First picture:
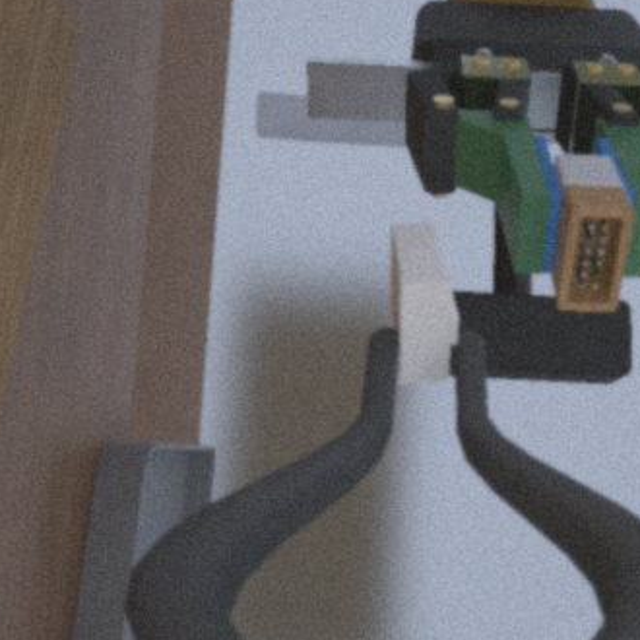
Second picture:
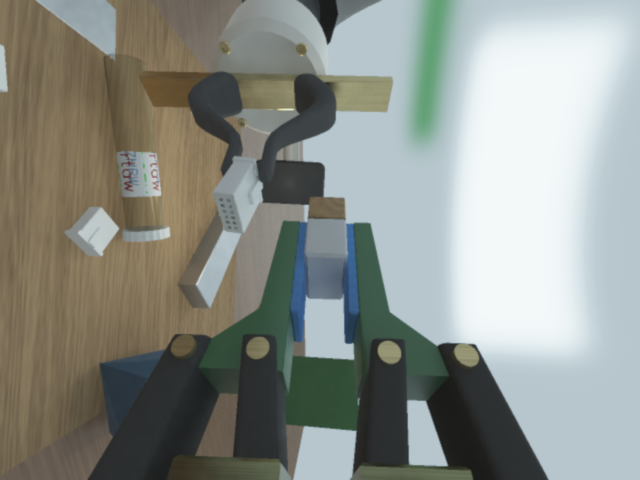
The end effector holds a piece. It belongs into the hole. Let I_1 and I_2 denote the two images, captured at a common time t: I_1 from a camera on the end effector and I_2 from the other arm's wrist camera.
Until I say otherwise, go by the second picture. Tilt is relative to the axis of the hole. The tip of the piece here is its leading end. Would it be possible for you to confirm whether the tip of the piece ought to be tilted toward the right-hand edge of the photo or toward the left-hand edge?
It ought to be tilted toward the right-hand edge.

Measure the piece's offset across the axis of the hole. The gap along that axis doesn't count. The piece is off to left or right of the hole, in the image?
Left
